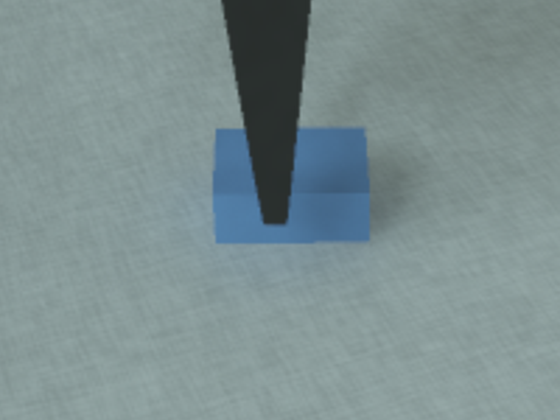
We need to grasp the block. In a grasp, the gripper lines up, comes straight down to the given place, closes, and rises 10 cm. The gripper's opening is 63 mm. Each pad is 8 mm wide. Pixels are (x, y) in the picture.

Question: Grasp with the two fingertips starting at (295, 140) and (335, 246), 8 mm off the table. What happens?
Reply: It's held firmly, and lifts cleanly.
